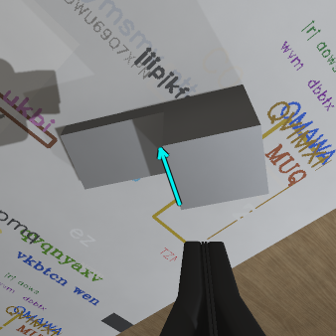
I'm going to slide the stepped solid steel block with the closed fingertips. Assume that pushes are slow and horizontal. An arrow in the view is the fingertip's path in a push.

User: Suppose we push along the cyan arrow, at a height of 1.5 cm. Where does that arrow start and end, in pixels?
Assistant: From [179, 204] to [160, 149]

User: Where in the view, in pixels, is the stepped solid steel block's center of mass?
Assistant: [187, 145]

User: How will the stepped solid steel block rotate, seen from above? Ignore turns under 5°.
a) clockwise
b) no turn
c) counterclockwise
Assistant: a
